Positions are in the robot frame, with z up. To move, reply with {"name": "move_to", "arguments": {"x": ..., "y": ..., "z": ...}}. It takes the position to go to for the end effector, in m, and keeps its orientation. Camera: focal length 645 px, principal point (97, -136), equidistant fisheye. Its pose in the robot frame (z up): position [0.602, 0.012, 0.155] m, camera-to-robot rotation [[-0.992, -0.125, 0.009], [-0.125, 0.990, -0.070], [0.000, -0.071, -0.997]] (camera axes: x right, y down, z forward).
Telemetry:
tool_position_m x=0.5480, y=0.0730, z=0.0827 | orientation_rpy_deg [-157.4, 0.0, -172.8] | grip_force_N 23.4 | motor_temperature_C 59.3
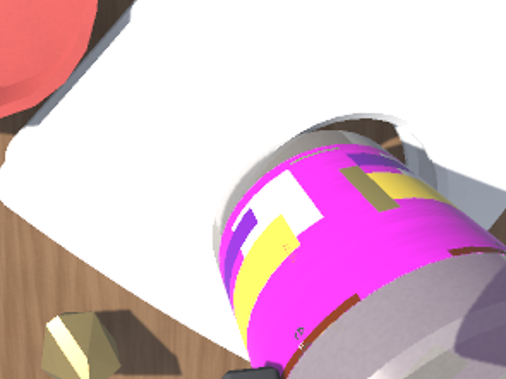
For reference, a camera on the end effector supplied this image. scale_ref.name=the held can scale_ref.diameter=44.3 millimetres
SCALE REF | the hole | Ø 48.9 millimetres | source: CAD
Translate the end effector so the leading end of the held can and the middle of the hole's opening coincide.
{"name": "move_to", "arguments": {"x": 0.5391, "y": 0.0738, "z": 0.0825}}
